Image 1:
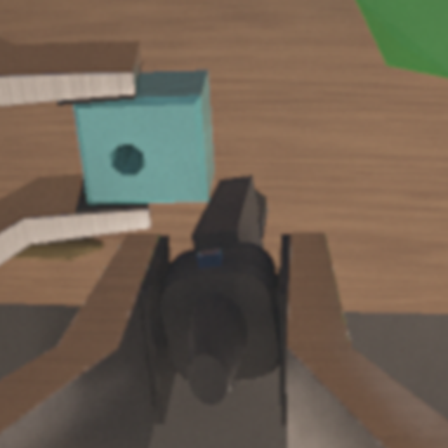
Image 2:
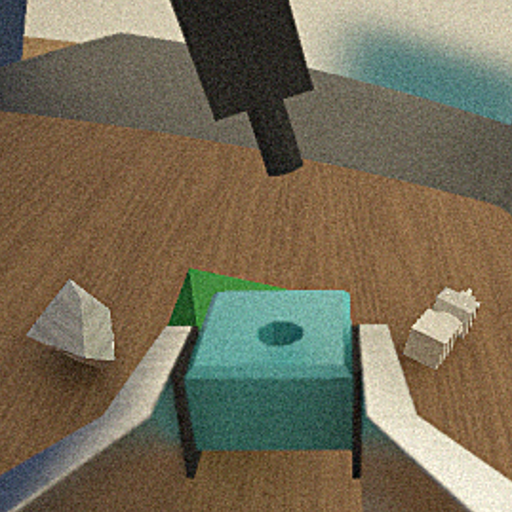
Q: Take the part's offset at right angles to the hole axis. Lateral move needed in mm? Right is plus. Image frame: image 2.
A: -2.4 mm
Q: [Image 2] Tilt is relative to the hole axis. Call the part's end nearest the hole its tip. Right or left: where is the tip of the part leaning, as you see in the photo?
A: right
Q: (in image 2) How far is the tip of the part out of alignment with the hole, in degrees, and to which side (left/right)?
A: 15.4 degrees, right
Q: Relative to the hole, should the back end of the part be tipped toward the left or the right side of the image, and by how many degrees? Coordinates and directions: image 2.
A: Toward the right side, 15.4 degrees
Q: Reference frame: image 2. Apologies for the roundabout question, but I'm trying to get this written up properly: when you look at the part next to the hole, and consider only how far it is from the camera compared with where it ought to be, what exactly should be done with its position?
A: Move it closer to the camera
